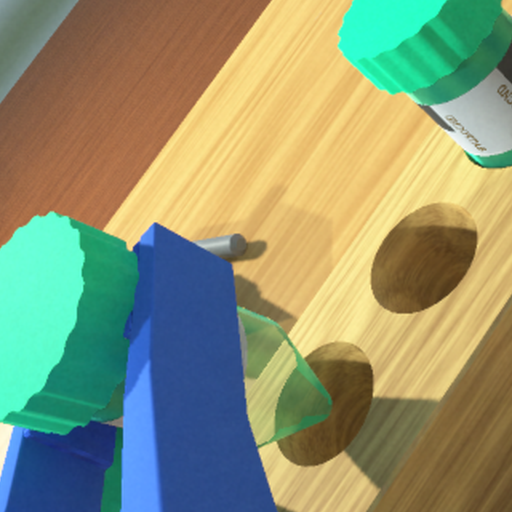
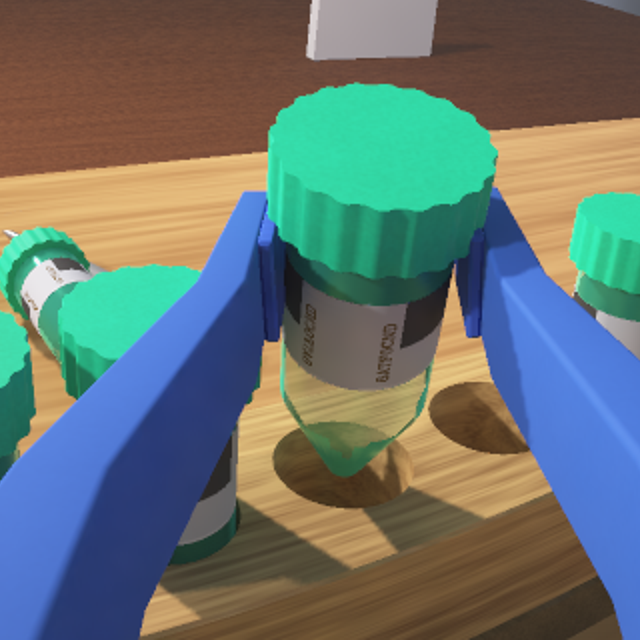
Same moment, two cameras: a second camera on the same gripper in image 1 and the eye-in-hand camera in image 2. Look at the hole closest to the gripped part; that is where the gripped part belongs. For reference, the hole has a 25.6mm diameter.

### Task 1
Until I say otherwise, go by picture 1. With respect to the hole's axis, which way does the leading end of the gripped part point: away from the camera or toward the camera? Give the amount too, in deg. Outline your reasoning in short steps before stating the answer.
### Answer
If it were straight, the gripped part would be seen about 50° from end-on
It's seen about 39° from end-on
Its tail end leans 50 - 39 = 11° toward the camera, so its leading end points away from the camera
=> 11 degrees away
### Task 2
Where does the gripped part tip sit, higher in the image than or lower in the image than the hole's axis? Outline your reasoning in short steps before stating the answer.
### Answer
Leading end at [319, 405], hole at [321, 401]
Gap along the axis ≈ 0.9 mm
Pushed straight in, it lands at [322, 407]
Its miss has a component of 4.8 px down in the image
Scale that way ≈ 5.25 px/mm
Offset = 4.8 / 5.25 = 0.9 mm
=> lower
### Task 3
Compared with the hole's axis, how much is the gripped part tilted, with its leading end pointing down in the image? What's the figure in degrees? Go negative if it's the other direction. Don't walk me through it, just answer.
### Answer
-10
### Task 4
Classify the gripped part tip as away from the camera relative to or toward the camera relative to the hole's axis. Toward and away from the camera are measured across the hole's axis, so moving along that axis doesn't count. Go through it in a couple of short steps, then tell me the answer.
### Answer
Picture 1: leading end at [319, 405], hole at [321, 401]
Picture 2: leading end at [343, 463], hole at [343, 462]
Let g be the gap along the axis, d the offset away from picture 1's camera, and s the offset downward in picture 1
s ≈ 0.9 mm
In picture 1 it looks -0.1 mm out along the axis: 0.76 g + 0.65 d = -0.1
In picture 2 it looks 0.1 mm across the axis (right is positive): -0.67 d - 0.74 s = 0.1
Solving: g = 0.8 mm, d = -1.1 mm
=> toward
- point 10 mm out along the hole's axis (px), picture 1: [286, 378]
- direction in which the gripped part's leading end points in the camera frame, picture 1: [0.70, 0.39, 0.59]
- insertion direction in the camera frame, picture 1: [0.72, 0.57, 0.40]
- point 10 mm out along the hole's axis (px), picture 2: [348, 418]
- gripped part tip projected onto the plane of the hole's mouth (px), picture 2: [343, 467]
